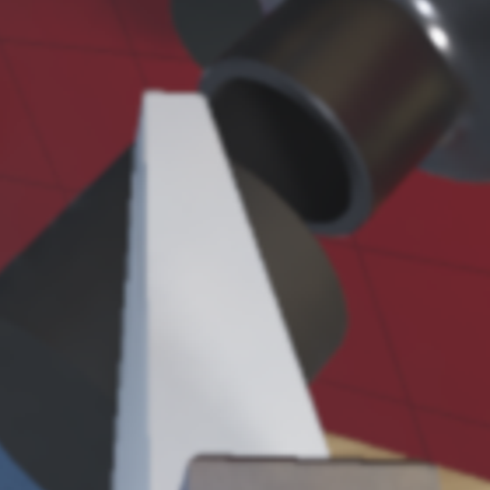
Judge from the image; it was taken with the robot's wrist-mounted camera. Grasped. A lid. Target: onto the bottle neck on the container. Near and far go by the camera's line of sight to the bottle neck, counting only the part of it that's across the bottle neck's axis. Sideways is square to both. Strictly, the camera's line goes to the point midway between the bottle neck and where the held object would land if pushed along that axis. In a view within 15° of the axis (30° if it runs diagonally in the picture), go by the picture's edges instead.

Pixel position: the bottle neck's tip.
(278, 151)
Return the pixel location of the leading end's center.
(228, 248)
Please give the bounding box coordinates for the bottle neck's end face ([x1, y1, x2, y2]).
[196, 64, 365, 236]
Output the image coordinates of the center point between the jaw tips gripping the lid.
(144, 231)
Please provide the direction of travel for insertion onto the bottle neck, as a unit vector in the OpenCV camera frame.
[0.65, -0.51, 0.57]
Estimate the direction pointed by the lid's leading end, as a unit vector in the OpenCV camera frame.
[0.62, -0.53, 0.58]
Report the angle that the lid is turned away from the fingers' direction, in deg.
40 deg
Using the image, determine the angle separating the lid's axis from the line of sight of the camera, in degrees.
61 deg
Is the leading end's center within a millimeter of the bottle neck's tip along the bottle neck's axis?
no
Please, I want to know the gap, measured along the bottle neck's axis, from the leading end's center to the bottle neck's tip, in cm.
1.14 cm
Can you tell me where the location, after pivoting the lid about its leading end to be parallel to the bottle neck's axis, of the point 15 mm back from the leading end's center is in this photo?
(113, 365)
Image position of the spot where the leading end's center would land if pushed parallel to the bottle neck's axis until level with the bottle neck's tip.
(306, 169)
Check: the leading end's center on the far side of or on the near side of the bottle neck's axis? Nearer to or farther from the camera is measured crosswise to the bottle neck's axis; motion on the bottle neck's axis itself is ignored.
near side
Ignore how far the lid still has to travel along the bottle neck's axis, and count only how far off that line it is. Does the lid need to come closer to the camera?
No.
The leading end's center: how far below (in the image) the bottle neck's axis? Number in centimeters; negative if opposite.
0.29
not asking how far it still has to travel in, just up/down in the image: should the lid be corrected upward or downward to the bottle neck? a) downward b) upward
b
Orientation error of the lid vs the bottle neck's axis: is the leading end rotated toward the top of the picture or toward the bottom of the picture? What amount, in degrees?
up, 2 deg
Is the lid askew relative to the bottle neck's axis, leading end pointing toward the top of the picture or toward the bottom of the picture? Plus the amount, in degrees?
up, 2 deg
